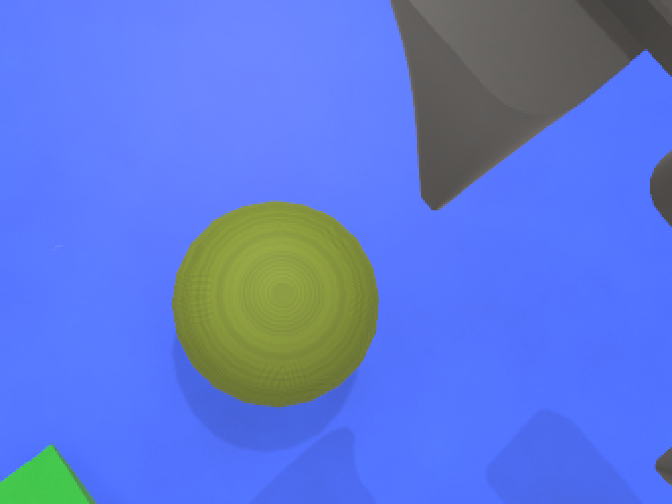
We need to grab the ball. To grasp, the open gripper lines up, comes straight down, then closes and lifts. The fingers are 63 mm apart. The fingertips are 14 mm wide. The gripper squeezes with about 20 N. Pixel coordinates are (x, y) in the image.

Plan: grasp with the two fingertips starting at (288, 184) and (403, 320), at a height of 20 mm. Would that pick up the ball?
No
